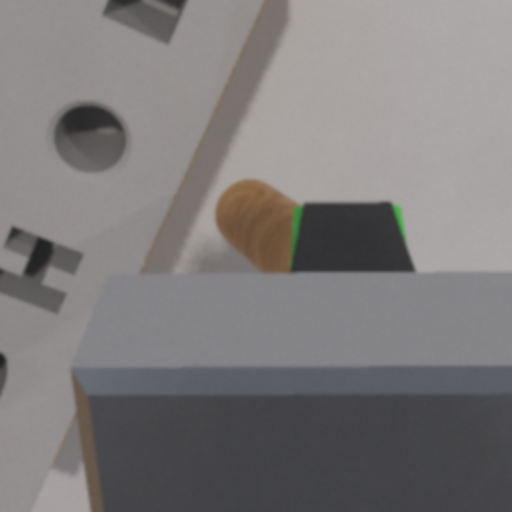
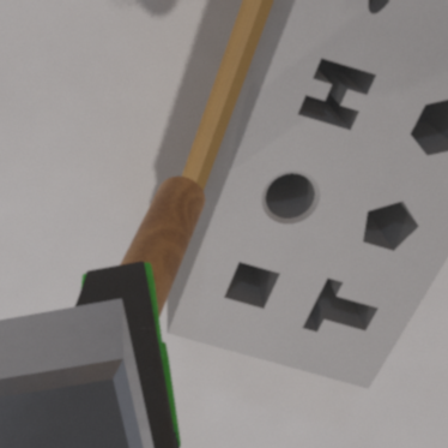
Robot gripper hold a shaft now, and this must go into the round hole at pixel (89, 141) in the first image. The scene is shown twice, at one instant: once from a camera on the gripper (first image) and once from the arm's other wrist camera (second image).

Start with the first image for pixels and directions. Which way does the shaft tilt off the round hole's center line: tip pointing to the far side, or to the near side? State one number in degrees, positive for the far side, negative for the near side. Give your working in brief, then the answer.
Tip at (247, 212)
20 mm back along its center line: (277, 235)
If it were straight, that would be at (248, 251)
The difference has a component of 19.2 px to the near side
At about 4.83 px/mm, that's 19.2 / 4.83 = 4.0 mm
Its rear end leans asin(4.0 / 20) = 12° that way, so its tip points to the far side
Answer: +12
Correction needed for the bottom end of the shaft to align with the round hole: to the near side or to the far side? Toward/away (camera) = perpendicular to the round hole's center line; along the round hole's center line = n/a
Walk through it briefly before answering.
The first image: tip at (247, 212), round hole at (89, 141)
The second image: tip at (182, 195), round hole at (290, 197)
Let g be the gap along the axis, d the offset away from the first image's camera, and s the offset to the right in the first image
s ≈ 35.3 mm
In the first image it looks 0.8 mm out along the axis: 0.34 g + 0.92 d - 0.22 s = 0.8
In the second image it looks -13.6 mm out along the axis: 0.4 g - 0.79 d - 0.46 s = -13.6
Solving: g = 14.4 mm, d = 4.0 mm
Answer: Near side
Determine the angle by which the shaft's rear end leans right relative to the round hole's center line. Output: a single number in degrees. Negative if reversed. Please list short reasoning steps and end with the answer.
Tip at (247, 212)
20 mm back along its center line: (277, 235)
If it were straight, that would be at (248, 251)
The difference has a component of 24.5 px right
At about 5.22 px/mm, that's 24.5 / 5.22 = 4.7 mm
Its rear end leans asin(4.7 / 20) = 14° that way, so its tip points left
Answer: +14
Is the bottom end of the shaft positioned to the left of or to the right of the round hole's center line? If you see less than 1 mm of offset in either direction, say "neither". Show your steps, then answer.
Tip at (247, 212), round hole at (89, 141)
Gap along the axis ≈ 14.4 mm
Pushed straight in, it lands at (246, 188)
Its miss has a component of 163.2 px right
Scale that way ≈ 4.63 px/mm
Offset = 163.2 / 4.63 = 35.2 mm
Answer: Right
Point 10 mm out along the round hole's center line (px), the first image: (82, 156)
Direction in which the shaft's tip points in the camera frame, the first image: [-0.34, -0.24, 0.91]
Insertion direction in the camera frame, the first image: [-0.07, -0.40, 0.91]
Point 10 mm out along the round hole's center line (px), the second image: (295, 209)
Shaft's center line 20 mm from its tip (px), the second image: (165, 233)
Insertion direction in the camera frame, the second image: [0.09, -0.49, 0.87]
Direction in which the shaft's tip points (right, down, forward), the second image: [0.32, -0.62, 0.71]
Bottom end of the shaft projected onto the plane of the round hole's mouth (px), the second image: (181, 179)
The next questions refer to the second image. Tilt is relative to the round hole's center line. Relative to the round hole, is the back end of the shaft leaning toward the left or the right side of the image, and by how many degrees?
Toward the left side, 17 degrees
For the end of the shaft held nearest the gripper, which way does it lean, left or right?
left
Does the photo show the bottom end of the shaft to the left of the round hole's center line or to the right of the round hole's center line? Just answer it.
Left
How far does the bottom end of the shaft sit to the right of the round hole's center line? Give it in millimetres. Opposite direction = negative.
-31.8
